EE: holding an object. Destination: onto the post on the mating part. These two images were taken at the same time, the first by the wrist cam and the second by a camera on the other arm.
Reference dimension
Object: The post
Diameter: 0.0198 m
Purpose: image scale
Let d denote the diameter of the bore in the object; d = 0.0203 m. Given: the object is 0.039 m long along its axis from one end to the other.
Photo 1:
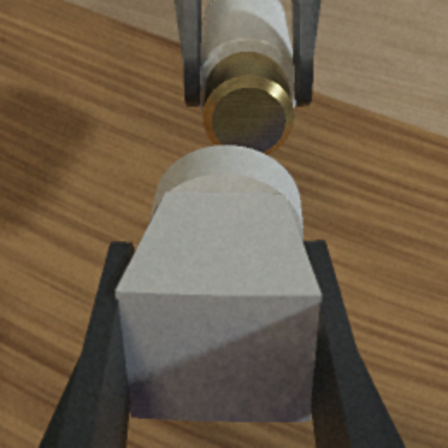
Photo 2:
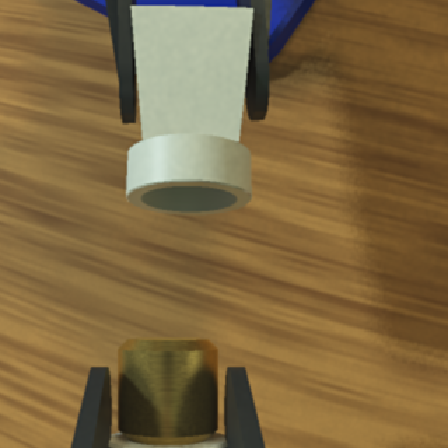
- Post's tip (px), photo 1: [248, 121]
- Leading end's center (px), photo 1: [227, 207]
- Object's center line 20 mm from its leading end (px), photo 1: [223, 276]
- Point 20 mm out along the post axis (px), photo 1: [250, 163]
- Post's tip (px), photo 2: [168, 339]
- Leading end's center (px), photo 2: [188, 199]
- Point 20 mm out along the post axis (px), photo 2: [168, 239]
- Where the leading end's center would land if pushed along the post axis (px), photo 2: [189, 338]
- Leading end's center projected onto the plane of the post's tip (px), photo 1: [228, 140]

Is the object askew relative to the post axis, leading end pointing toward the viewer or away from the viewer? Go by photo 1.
Toward

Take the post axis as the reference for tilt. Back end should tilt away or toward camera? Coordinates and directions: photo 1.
toward

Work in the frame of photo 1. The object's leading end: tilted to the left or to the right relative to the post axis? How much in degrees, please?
1 degree right

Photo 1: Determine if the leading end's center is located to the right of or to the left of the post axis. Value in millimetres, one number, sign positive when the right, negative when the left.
-4.5

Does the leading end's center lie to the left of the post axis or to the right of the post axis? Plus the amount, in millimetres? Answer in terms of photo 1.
4.5 mm left

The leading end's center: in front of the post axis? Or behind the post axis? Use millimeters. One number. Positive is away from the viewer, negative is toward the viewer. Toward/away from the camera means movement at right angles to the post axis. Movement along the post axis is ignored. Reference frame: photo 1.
+4.3
